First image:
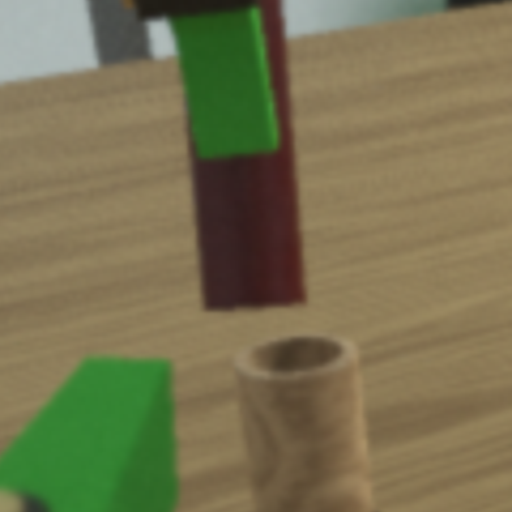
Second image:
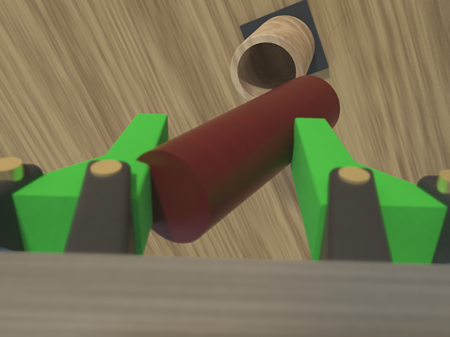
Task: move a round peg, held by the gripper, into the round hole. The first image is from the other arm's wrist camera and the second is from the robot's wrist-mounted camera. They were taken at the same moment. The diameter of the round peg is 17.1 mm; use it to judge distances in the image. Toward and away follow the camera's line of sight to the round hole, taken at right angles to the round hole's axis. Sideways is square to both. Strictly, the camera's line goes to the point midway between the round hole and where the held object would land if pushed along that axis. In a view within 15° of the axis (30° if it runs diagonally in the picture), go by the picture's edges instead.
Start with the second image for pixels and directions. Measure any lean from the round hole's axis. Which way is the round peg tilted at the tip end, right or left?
Right
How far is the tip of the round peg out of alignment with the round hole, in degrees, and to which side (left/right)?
16.8 degrees, right
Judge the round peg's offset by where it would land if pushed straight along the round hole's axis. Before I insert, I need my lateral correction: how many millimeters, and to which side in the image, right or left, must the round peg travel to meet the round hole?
15 mm, left
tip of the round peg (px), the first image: (255, 308)
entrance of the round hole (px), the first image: (294, 354)
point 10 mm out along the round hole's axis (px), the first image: (287, 300)
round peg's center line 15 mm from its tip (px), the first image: (247, 214)
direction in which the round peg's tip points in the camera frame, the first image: [0.07, 0.98, 0.17]
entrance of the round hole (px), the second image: (266, 72)
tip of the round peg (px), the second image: (309, 106)
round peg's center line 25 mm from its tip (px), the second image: (266, 134)
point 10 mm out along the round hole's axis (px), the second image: (259, 81)
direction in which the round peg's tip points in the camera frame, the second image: [0.53, -0.35, 0.77]
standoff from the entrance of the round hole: 14 mm
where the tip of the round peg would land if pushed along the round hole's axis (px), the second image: (313, 91)
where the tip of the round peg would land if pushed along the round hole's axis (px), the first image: (266, 387)
